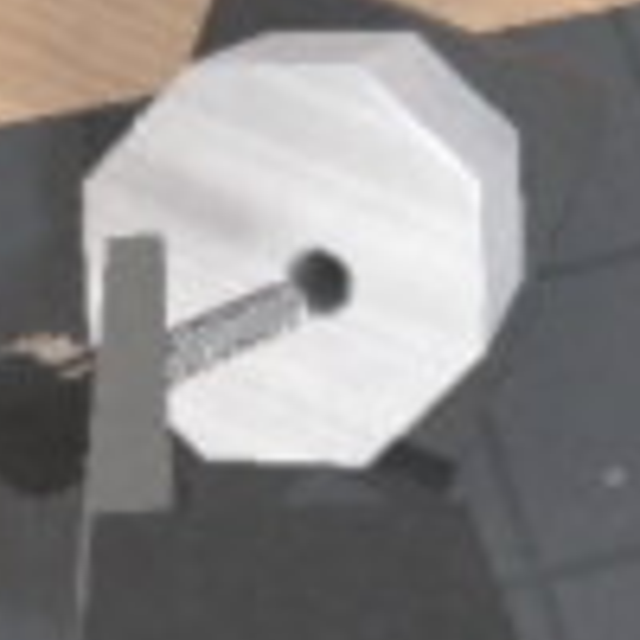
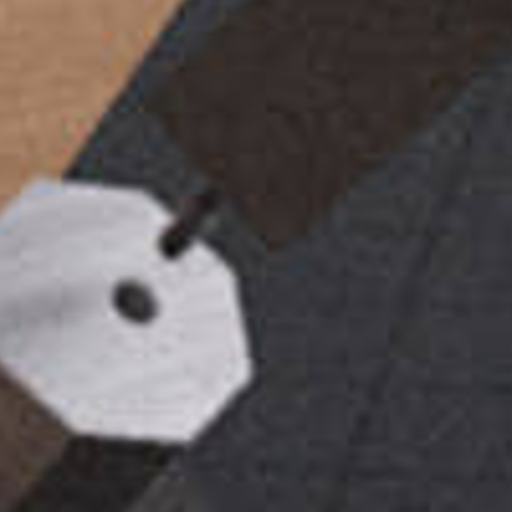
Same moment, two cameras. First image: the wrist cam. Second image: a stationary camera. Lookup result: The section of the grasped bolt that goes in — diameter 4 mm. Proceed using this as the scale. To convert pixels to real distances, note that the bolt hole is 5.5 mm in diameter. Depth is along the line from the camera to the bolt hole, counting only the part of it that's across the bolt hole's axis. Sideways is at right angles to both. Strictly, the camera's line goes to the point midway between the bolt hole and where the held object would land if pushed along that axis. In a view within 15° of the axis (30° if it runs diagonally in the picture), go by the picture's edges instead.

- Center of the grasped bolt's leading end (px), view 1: (285, 305)
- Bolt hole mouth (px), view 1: (315, 285)
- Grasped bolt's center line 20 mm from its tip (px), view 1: (136, 373)
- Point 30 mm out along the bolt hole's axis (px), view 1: (220, 383)
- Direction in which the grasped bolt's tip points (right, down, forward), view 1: [0.51, -0.15, 0.85]
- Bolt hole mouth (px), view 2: (136, 301)
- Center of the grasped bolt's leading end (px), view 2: (171, 247)
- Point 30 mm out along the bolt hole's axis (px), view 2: (251, 158)
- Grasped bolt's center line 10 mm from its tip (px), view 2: (195, 216)
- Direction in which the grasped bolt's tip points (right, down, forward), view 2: [-0.25, 0.38, 0.89]
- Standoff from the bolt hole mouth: 0.011 m
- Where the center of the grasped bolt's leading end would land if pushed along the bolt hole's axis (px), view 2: (130, 297)
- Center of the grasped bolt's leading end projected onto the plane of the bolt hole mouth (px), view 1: (315, 275)
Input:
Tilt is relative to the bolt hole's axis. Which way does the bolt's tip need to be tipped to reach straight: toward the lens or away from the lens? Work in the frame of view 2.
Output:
Toward the lens, by 17.0°.
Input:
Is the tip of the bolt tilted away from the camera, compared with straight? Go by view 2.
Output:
Yes
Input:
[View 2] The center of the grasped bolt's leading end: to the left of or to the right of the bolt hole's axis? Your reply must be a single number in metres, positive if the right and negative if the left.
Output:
-0.001
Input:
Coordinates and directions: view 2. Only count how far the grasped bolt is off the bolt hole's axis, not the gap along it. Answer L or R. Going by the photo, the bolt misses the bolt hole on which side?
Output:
L
